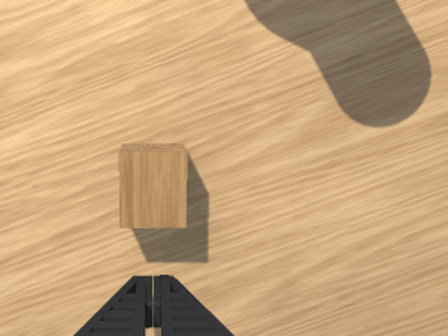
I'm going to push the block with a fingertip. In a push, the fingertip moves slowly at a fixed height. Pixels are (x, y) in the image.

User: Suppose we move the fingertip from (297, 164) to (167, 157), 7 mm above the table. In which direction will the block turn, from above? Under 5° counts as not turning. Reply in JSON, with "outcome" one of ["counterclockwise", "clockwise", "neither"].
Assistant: {"outcome": "counterclockwise"}
